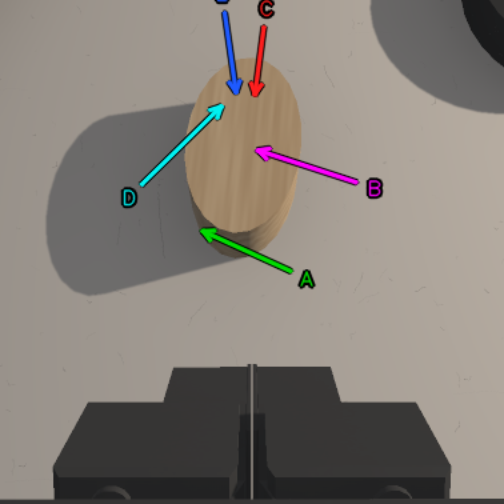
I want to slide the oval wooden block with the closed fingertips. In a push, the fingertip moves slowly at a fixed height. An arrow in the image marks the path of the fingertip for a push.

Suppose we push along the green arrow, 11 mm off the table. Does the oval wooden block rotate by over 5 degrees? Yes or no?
Yes
